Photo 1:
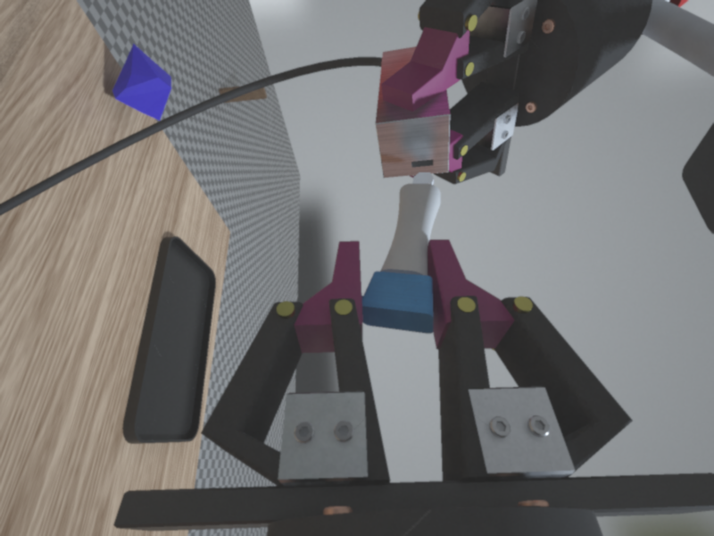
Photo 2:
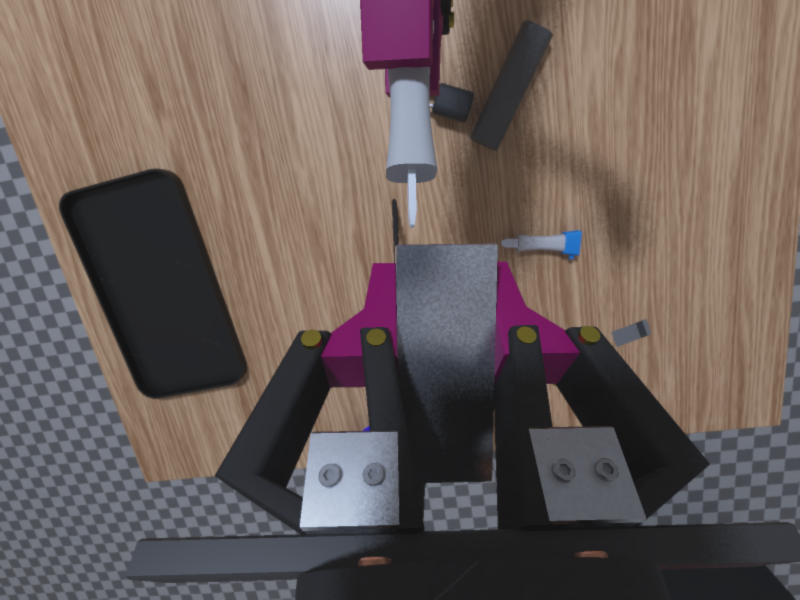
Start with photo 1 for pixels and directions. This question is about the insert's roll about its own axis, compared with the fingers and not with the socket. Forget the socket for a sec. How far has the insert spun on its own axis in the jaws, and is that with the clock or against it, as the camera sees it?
11.0 degrees against the clock
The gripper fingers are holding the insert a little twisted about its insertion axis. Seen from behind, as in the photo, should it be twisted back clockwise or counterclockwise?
Clockwise
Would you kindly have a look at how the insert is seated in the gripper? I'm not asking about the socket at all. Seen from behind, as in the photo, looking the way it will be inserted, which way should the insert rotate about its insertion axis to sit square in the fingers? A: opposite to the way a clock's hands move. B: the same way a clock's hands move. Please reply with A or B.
B
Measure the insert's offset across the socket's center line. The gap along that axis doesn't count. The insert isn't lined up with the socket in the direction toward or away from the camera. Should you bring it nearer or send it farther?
Nearer
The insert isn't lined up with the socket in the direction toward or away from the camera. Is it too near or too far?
Too far
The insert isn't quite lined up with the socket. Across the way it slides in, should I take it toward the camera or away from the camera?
toward
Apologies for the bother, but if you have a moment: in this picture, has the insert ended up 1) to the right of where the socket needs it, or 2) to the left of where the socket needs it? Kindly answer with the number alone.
1
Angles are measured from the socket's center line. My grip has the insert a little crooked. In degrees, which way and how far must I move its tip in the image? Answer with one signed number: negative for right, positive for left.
8.8°
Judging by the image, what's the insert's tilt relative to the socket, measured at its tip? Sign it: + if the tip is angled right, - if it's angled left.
8.8°
